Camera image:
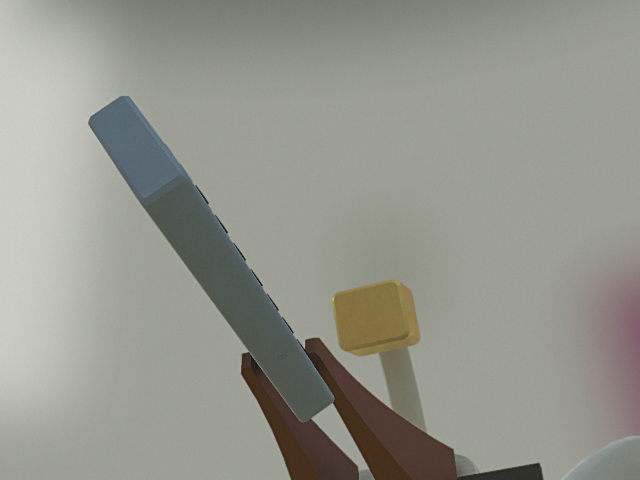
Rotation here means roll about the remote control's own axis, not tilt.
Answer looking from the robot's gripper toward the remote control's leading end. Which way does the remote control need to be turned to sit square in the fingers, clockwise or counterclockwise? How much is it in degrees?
29° counterclockwise

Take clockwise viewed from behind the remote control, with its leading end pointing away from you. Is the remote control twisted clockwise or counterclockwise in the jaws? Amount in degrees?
29° clockwise

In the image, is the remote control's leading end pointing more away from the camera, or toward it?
toward
